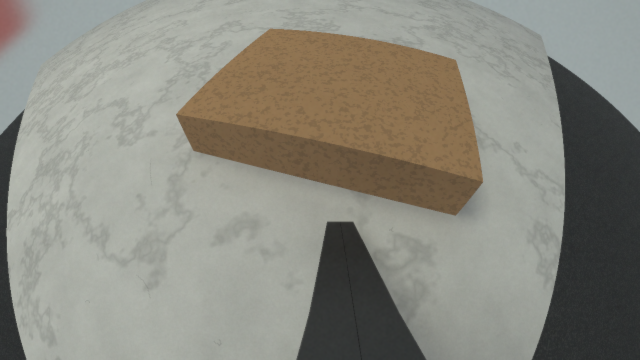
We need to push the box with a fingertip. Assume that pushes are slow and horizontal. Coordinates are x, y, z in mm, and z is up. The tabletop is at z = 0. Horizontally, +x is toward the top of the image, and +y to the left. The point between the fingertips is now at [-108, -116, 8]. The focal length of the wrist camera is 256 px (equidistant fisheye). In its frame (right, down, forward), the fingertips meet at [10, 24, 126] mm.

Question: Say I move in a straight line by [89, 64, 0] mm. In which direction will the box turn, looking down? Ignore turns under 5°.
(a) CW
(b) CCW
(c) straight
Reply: a
